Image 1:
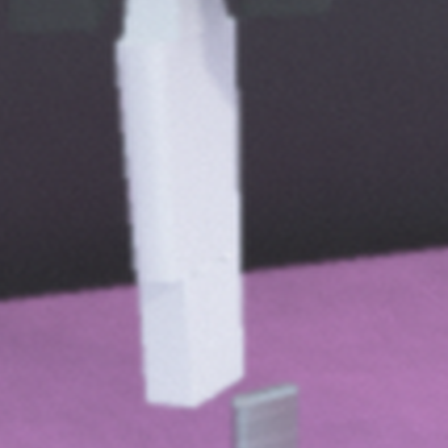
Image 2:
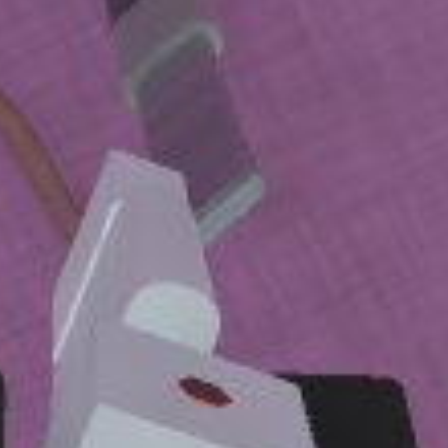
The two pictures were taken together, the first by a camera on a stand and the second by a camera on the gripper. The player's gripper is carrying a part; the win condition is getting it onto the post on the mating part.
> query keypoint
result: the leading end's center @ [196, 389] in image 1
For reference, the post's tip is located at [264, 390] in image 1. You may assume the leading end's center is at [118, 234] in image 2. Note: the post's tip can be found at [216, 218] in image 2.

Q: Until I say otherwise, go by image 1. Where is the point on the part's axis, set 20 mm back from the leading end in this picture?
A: [187, 233]

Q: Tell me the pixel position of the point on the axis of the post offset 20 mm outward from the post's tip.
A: [263, 235]

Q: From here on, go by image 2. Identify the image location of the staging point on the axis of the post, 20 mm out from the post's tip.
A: [240, 301]

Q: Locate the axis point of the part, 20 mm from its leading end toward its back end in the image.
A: [123, 311]

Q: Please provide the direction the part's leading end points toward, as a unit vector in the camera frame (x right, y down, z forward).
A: [-0.01, -0.23, 0.97]

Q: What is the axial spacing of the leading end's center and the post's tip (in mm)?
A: 0.4

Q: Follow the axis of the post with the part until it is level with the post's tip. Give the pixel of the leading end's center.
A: [118, 233]

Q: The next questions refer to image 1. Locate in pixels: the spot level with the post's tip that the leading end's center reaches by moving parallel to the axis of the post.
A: [196, 393]

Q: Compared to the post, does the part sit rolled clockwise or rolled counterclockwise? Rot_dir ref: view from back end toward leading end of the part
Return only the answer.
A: counterclockwise

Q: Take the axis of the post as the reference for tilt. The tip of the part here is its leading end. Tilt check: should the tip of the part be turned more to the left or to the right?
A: left

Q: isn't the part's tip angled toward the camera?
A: yes

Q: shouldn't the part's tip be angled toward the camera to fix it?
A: no

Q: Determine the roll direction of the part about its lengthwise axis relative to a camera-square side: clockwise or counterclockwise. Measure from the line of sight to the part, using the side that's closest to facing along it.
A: clockwise

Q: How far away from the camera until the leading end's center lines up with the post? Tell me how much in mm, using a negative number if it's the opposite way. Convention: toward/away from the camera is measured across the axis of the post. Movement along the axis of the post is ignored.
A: 0.4

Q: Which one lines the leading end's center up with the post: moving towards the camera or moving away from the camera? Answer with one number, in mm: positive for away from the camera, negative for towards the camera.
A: 0.4
